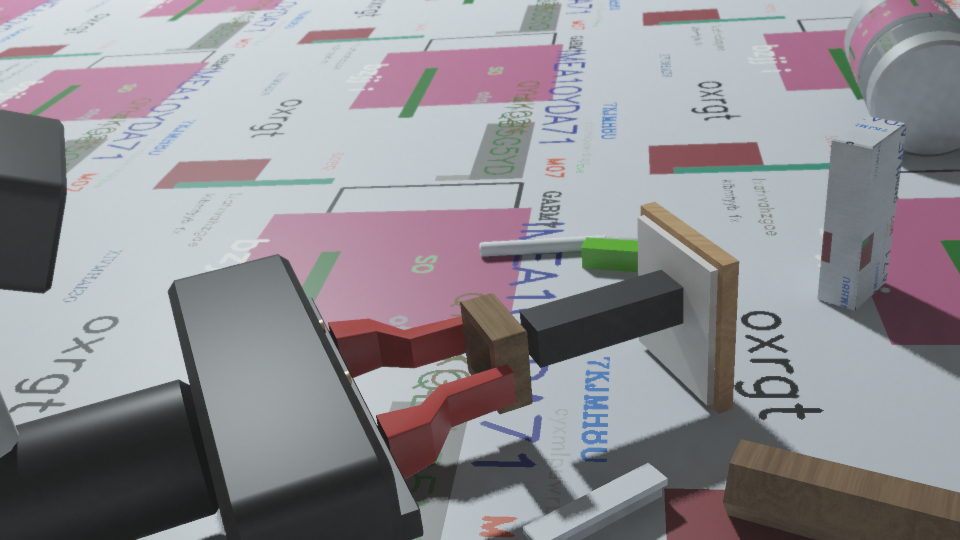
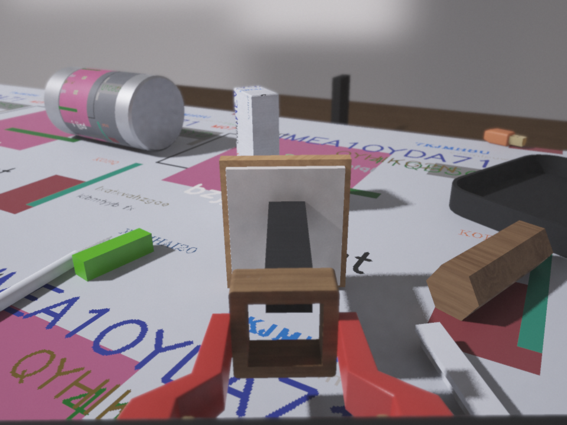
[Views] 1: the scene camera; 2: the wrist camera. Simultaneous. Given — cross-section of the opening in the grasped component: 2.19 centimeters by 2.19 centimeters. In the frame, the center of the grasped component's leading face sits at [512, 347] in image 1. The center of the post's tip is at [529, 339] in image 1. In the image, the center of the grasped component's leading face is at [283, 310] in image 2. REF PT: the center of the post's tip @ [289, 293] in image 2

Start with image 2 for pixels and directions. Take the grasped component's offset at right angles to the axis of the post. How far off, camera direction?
2.3 mm too far from the camera.

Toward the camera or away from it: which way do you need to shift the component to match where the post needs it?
Toward
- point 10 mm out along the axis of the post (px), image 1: [503, 347]
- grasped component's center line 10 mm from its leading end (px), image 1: [486, 355]
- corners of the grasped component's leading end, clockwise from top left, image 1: [491, 291], [527, 331], [533, 405], [498, 361]
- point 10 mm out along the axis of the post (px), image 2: [289, 311]
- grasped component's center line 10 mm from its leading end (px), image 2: [284, 331]
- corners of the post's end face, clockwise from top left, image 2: [264, 272], [313, 272], [312, 312], [265, 313]
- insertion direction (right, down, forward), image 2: [0.00, -0.41, 0.91]
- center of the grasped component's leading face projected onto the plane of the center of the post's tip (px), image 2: [283, 299]
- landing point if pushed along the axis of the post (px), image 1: [528, 342]

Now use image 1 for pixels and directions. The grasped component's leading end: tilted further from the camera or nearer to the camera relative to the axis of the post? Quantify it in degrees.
0 degrees
